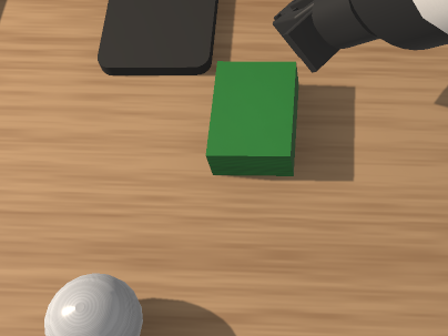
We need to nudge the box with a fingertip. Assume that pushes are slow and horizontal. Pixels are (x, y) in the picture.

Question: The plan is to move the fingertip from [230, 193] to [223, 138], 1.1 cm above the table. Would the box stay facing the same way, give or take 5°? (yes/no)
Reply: no
